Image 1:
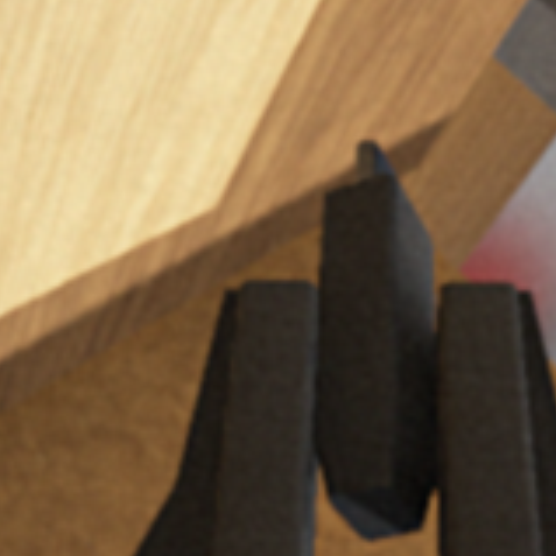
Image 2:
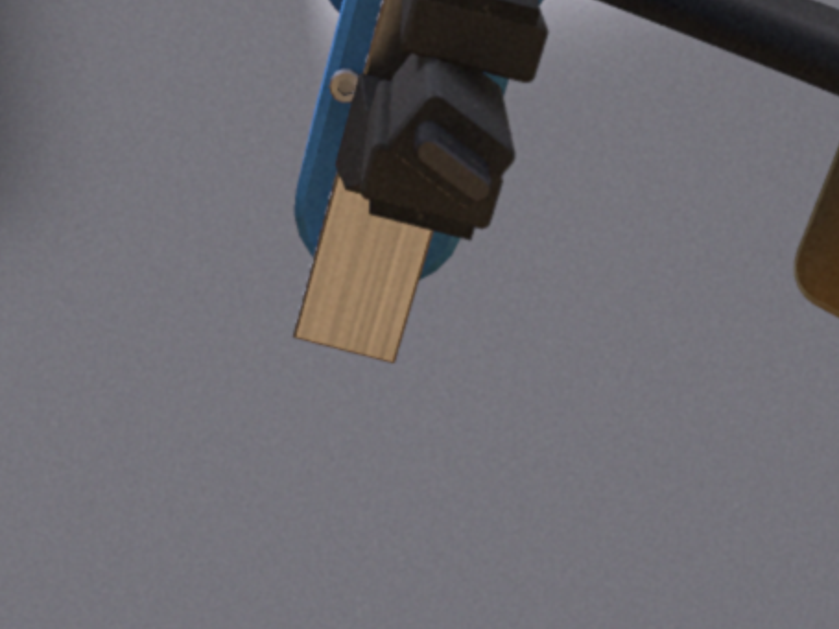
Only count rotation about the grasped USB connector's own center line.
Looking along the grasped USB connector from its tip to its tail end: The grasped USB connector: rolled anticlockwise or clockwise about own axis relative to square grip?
Clockwise
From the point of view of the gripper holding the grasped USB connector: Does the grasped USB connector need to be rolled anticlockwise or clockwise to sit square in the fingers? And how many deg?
23 degrees clockwise
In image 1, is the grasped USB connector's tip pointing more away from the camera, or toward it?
Away
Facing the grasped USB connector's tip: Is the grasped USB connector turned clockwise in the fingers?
Yes
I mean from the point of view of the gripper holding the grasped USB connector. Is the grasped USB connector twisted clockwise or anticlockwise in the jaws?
Anticlockwise
